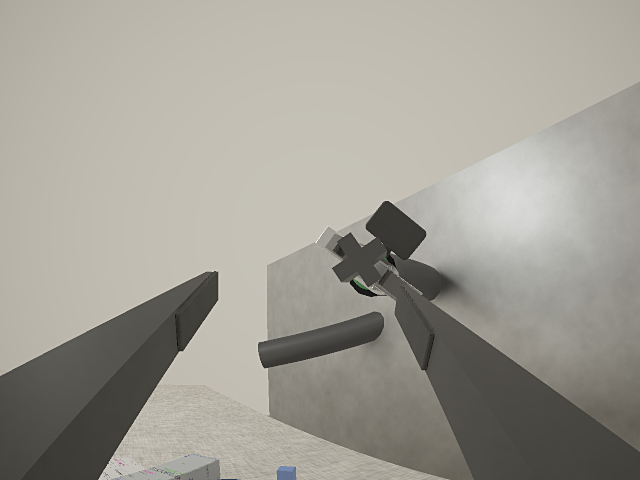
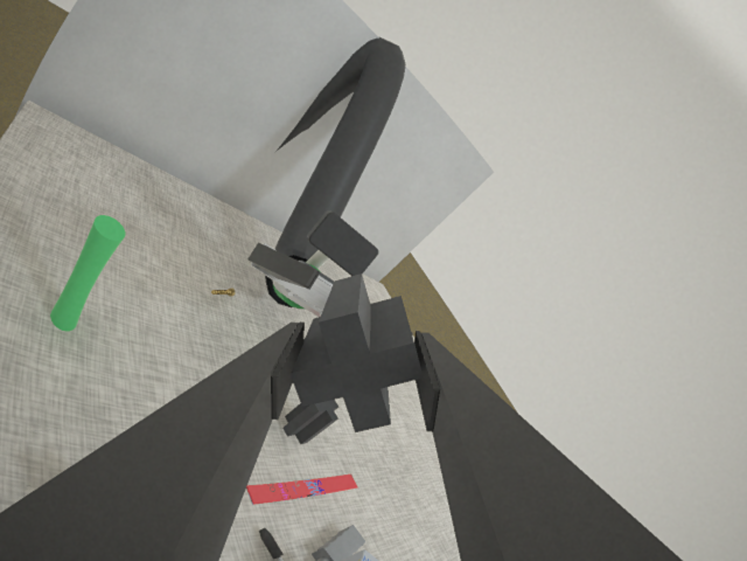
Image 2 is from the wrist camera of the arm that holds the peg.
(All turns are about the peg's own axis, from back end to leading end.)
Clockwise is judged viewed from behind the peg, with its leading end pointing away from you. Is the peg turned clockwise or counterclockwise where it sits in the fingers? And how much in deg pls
counterclockwise, 20 degrees
